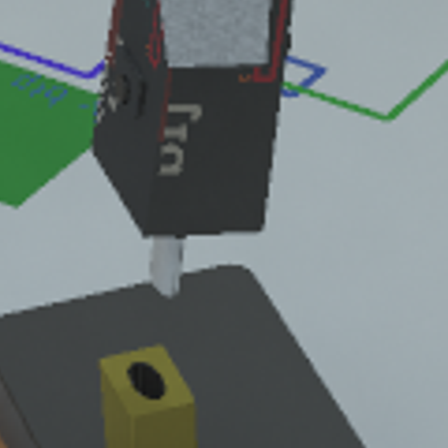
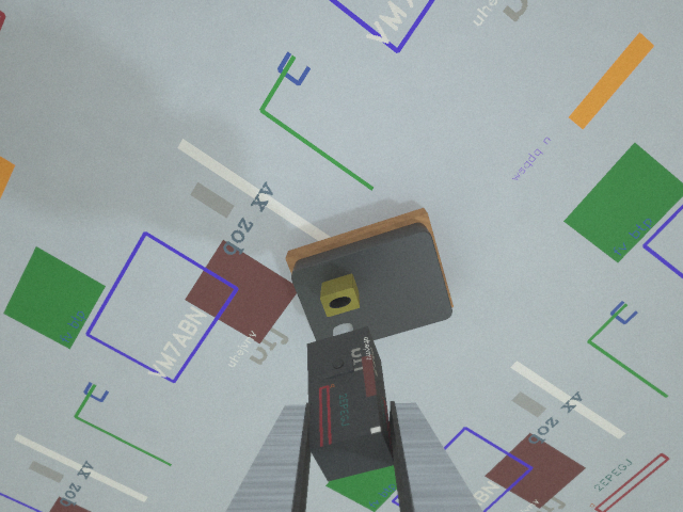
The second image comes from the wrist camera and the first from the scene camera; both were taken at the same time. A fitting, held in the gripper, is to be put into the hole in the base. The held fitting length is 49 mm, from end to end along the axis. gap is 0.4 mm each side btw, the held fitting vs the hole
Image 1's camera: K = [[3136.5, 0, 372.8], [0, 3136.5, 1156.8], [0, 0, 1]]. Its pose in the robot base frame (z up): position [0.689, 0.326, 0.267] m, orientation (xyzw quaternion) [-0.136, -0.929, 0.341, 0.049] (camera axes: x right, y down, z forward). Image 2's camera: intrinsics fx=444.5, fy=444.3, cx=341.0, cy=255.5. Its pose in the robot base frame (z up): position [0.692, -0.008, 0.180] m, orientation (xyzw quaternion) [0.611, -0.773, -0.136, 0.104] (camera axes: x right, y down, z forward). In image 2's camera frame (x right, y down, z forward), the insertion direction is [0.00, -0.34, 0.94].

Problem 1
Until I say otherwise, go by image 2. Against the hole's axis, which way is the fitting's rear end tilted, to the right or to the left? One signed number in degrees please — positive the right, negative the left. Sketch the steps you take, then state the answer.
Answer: Tip at [342, 327]
30 mm back along its center line: [348, 396]
If it were straight, that would be at [342, 381]
The difference has a component of 6.1 px to the right
At about 3.67 px/mm, that's 6.1 / 3.67 = 1.7 mm
Its rear end leans asin(1.7 / 30) = 3° that way, so its tip points to the left
=> 3

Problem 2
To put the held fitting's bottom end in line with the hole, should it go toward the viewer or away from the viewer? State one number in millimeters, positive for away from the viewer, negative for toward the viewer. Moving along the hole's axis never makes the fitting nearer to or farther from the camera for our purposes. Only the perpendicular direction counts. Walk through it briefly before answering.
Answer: Image 2: tip at [342, 327], hole at [340, 302]
Image 1: tip at [163, 283], hole at [146, 380]
Let g be the gap along the axis, d the offset away from image 2's camera, and s the offset to the right in image 2
s ≈ 1.0 mm
In image 2 it looks 8.1 mm out along the axis: 0.43 g + 0.9 d - 0.01 s = 8.1
In image 1 it looks 11.2 mm out along the axis: 0.81 g - 0.02 d + 0.58 s = 11.2
Solving: g = 13.2 mm, d = 2.7 mm
=> -2.7

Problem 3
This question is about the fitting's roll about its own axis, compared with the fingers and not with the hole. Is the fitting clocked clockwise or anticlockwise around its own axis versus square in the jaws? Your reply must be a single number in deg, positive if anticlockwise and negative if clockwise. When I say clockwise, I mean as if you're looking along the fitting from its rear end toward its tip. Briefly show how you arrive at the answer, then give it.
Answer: Across its tip, its midline runs from [334, 329] to [351, 324]
Square in the fingers, that would run from [333, 327] to [351, 326]
So it's rolled about 17° anticlockwise
=> 17

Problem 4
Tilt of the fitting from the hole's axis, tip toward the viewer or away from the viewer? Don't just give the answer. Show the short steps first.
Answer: If it were straight, the fitting would be seen about 29° from end-on
It's seen about 39° from end-on
Its rear end leans 39 - 29 = 10° away from the viewer, so its tip points toward the viewer
=> toward

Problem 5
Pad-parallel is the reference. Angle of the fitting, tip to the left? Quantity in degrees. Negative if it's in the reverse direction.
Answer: 3
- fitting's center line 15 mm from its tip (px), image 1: [179, 169]
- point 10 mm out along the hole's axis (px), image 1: [142, 311]
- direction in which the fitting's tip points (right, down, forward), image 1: [-0.17, 0.68, 0.71]
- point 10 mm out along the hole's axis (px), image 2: [339, 315]
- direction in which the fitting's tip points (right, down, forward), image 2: [-0.05, -0.50, 0.87]
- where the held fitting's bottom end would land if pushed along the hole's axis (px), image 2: [342, 309]
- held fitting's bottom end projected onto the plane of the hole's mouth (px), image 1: [168, 374]

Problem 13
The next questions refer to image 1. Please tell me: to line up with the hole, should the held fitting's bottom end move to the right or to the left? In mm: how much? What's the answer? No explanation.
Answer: left, 2.7 mm

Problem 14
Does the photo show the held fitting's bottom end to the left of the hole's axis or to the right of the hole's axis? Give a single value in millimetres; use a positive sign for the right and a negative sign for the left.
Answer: 2.7

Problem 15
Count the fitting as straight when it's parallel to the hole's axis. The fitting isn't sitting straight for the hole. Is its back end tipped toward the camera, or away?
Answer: Away

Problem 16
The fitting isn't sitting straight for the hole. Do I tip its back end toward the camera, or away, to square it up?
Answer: Toward
